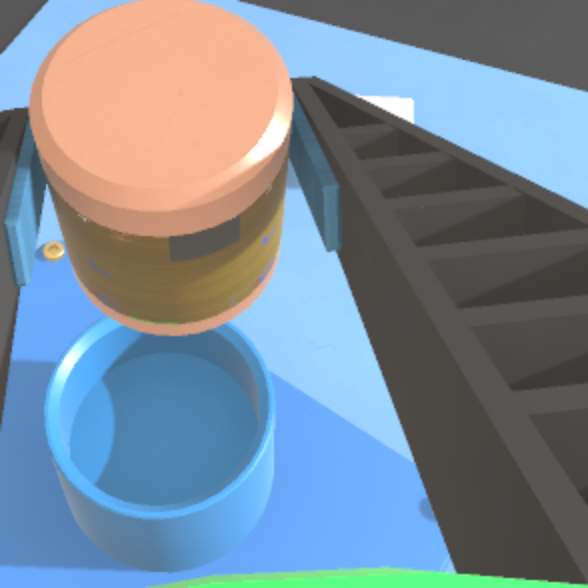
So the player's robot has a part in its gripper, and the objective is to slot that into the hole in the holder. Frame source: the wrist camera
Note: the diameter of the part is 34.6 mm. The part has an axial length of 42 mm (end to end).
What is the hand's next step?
Swing the part's tail end 8° away from the camera, pivoting on its leading end. Move the part 7.1 mm left and 4.8 mm away from the camera. Then push it straight in.
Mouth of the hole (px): (158, 400)
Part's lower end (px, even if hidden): (174, 241)
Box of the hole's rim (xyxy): [57, 312, 259, 501]
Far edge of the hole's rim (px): (147, 314)
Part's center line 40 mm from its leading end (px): (160, 97)
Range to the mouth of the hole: 21.6 cm
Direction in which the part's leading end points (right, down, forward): [0.05, 0.58, 0.81]
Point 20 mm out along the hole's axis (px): (150, 352)
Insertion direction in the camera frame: [0.07, 0.69, 0.72]
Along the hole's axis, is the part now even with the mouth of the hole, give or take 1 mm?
No
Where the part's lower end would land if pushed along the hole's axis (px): (194, 416)
